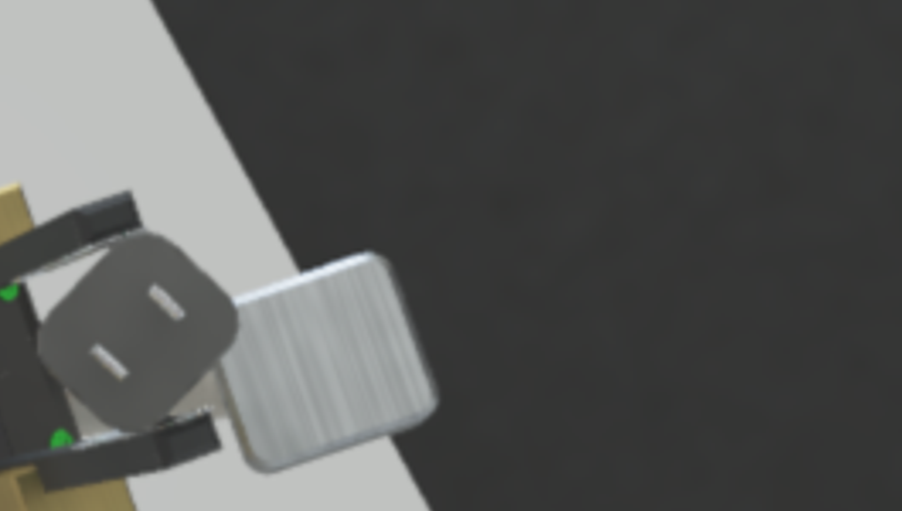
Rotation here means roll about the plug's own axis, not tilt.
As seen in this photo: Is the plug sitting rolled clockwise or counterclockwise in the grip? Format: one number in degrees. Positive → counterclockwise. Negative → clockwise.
26.9

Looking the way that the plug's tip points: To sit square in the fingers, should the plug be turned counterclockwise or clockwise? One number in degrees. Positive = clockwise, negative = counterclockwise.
-26.9
